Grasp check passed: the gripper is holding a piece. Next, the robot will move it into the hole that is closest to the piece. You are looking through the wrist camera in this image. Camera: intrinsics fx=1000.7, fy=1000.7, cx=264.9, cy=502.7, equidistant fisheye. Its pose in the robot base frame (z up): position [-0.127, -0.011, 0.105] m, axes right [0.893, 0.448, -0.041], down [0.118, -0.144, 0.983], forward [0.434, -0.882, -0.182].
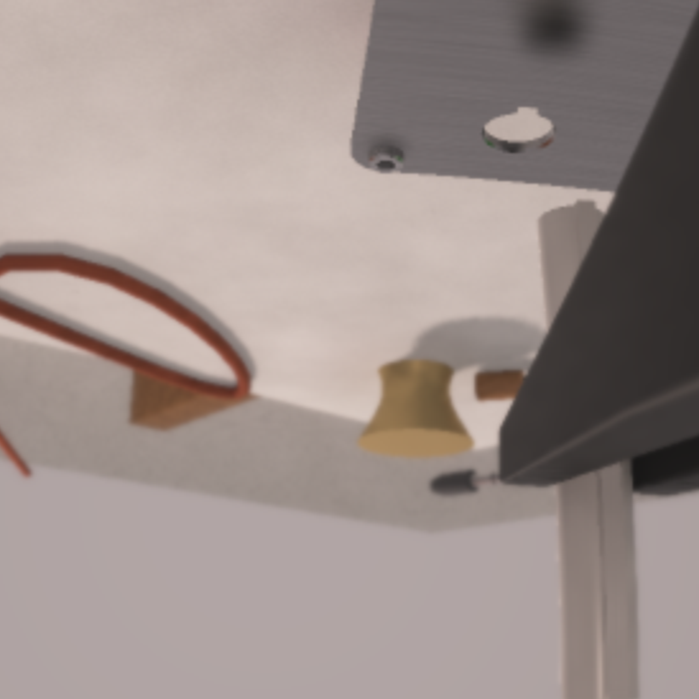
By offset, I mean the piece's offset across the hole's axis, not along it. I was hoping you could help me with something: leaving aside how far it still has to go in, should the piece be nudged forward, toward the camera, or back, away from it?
back
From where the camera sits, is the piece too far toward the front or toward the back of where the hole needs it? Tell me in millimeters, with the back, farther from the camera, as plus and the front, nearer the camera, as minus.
-3 mm
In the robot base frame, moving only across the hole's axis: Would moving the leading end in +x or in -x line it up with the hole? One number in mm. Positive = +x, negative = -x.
-3
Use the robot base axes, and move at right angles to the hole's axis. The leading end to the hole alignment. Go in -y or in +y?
-y
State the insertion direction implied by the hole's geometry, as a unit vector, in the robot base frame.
[0.00, 0.00, -1.00]
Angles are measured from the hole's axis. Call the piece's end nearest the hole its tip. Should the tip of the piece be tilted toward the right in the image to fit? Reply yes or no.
yes
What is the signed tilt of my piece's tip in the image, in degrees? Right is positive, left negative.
-2°
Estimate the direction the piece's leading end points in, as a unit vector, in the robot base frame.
[-0.03, -0.01, -1.00]
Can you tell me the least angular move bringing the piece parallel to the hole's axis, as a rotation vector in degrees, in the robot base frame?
[1, -2, 0]
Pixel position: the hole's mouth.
[519, 133]
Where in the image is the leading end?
[572, 221]
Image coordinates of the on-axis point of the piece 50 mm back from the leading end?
[598, 583]
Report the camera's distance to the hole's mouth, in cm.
15.3 cm
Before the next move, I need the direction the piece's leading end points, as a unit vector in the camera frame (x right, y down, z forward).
[0.01, -0.98, 0.18]
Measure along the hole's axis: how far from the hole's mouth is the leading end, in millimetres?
16 mm
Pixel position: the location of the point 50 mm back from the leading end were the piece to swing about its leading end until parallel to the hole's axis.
[586, 583]
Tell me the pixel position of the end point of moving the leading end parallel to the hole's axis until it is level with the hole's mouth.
[563, 122]
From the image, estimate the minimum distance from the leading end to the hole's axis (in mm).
7 mm
